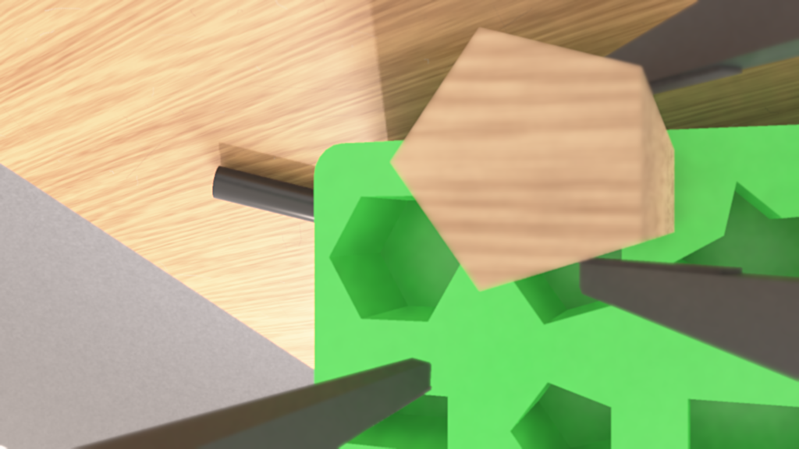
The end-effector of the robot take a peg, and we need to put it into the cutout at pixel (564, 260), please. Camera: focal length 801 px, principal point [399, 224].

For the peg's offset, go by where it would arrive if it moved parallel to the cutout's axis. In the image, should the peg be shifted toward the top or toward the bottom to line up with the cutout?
Toward the bottom
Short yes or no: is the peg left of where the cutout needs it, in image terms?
No
